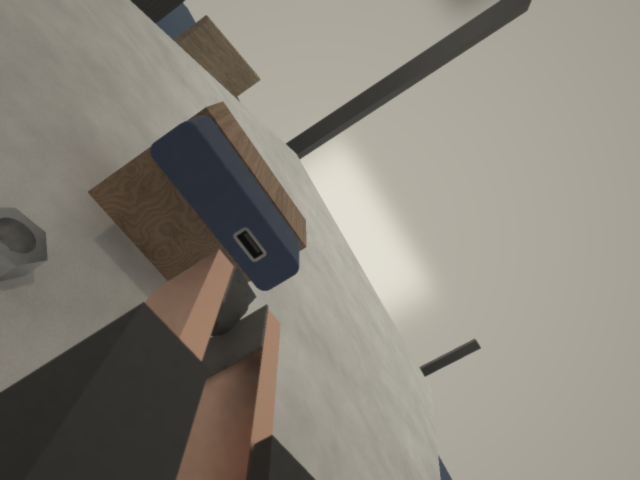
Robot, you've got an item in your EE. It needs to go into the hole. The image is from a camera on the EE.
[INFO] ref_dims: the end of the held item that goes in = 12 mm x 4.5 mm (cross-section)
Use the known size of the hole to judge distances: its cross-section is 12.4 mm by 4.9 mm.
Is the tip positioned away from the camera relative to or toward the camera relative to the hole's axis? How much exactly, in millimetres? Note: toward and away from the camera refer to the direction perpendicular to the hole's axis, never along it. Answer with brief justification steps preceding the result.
Tip at (242, 285), hole at (250, 244)
Gap along the axis ≈ 24.3 mm
Pushed straight in, it lands at (251, 256)
Its miss has a component of 11.3 px away from the camera
Scale that way ≈ 2.25 px/mm
Offset = 11.3 / 2.25 = 5.0 mm
Answer: Away, 5.0 mm

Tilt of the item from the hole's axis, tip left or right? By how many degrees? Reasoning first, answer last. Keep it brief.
Tip at (242, 285)
10 mm back along its center line: (232, 294)
If it were straight, that would be at (238, 300)
The difference has a component of 7.6 px left
At about 3.08 px/mm, that's 7.6 / 3.08 = 2.5 mm
Its back end leans asin(2.5 / 10) = 14° that way, so its tip points right
Answer: Right, 14°

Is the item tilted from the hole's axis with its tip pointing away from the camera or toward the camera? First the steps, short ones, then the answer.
Tip at (242, 285)
10 mm back along its center line: (232, 294)
If it were straight, that would be at (238, 300)
The difference has a component of 3.4 px toward the camera
At about 2.64 px/mm, that's 3.4 / 2.64 = 1.3 mm
Its back end leans asin(1.3 / 10) = 7° that way, so its tip points away from the camera
Answer: Away

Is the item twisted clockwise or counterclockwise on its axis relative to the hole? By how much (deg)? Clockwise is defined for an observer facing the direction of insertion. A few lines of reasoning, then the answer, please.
Across its tip, its midline runs from (233, 271) to (252, 299)
Matched to the hole, that would run from (233, 271) to (252, 299)
So it's rolled about 0°
Answer: 0°

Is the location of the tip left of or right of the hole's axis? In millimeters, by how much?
Right, 1.8 mm

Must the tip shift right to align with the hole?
No

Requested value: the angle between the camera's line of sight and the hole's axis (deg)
24°

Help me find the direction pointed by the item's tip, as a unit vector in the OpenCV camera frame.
[0.15, -0.18, 0.97]
